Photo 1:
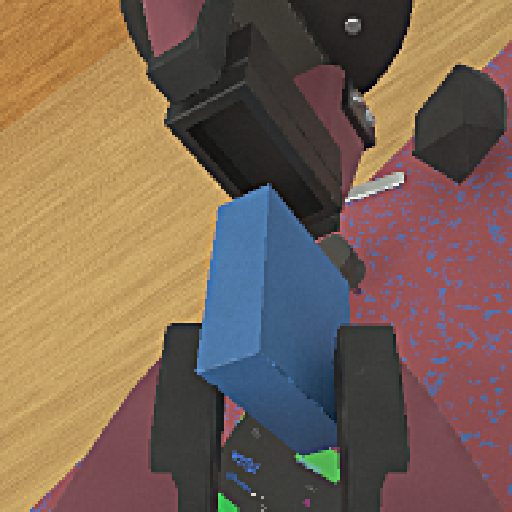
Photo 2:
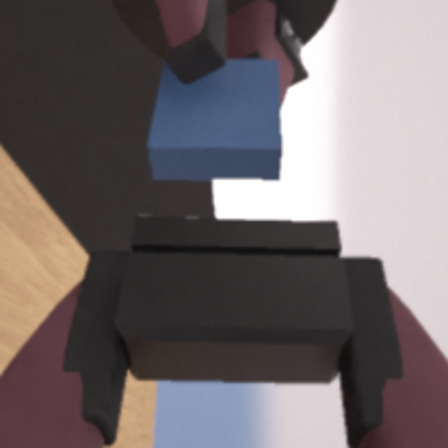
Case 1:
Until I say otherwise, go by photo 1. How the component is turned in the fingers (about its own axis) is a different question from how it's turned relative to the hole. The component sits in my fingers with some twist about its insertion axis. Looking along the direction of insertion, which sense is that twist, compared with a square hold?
Counterclockwise
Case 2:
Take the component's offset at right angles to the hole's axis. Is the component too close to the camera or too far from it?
Too far
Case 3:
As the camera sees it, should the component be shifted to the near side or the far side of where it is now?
the near side
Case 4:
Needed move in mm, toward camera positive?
2 mm
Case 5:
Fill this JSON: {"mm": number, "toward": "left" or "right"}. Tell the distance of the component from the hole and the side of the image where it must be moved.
{"mm": 6, "toward": "left"}
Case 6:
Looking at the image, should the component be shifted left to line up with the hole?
Yes
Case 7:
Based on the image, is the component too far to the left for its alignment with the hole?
No
